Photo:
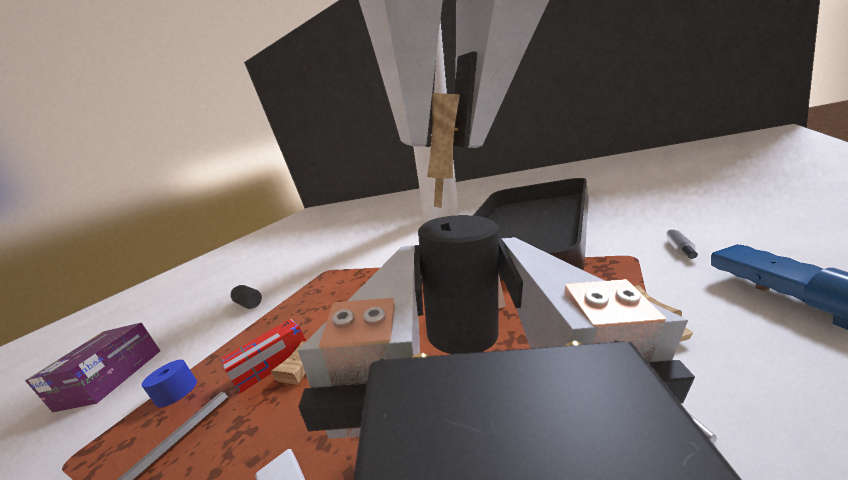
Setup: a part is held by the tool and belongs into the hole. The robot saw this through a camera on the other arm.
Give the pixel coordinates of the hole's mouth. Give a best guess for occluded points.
(445, 227)
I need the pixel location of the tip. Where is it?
(437, 204)
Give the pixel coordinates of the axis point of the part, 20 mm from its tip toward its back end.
(440, 156)
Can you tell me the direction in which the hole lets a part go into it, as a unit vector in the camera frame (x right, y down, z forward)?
[0.08, 0.94, 0.34]
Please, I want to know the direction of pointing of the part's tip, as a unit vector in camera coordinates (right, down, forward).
[-0.05, 0.94, 0.35]
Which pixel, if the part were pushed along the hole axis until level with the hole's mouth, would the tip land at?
(438, 225)
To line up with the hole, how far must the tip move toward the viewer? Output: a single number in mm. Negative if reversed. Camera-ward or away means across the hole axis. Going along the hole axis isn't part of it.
3.5
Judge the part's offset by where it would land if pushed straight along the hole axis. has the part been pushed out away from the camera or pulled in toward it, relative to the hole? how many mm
pushed out away from the camera, 3.5 mm
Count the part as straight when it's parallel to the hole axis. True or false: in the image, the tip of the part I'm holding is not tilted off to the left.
False
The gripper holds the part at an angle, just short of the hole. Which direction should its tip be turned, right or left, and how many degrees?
Right, 7 degrees
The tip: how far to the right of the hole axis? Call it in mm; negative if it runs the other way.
-2.7
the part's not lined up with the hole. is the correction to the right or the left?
to the right
